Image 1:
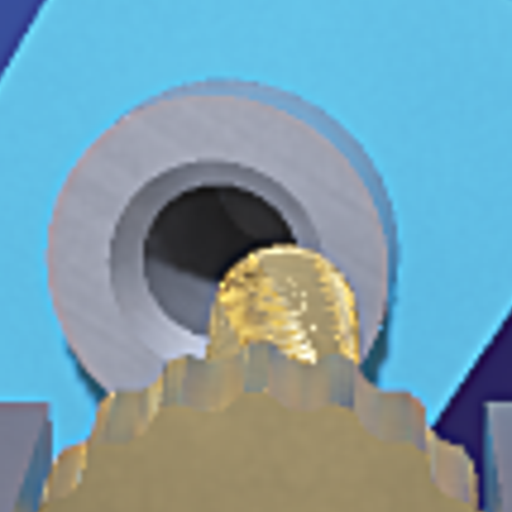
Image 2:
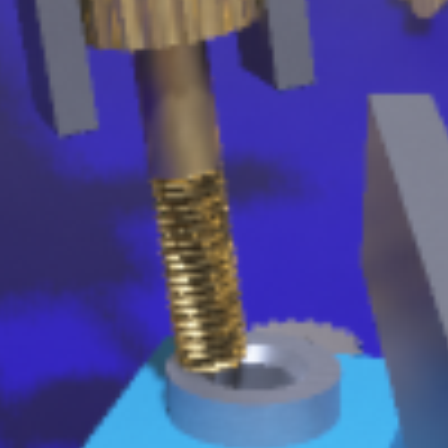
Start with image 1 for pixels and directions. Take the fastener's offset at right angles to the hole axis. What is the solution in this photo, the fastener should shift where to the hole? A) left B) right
A

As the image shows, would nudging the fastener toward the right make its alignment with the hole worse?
Yes

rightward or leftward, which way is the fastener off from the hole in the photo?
rightward

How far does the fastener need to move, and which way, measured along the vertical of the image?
3 mm toward the top

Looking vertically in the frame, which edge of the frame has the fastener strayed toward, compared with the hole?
The bottom edge

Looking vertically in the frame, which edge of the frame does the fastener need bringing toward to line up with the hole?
The top edge

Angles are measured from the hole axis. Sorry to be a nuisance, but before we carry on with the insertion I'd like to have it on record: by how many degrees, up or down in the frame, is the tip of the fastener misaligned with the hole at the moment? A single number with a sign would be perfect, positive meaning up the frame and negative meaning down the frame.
+2.4°

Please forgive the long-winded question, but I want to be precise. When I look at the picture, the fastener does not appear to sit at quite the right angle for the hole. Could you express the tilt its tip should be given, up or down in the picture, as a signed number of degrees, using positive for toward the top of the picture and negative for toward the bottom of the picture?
-2.4°

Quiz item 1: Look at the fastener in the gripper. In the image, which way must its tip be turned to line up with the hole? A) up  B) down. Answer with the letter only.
B

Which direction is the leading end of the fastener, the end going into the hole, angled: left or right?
left
